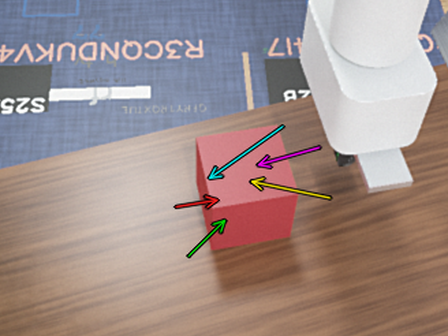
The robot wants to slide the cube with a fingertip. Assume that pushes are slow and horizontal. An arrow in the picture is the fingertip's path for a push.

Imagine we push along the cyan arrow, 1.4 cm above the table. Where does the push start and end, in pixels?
From (282, 126) to (209, 178)

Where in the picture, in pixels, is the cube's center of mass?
(244, 187)

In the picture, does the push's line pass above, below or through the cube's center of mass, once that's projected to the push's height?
Above it

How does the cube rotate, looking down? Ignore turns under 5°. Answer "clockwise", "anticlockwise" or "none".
anticlockwise
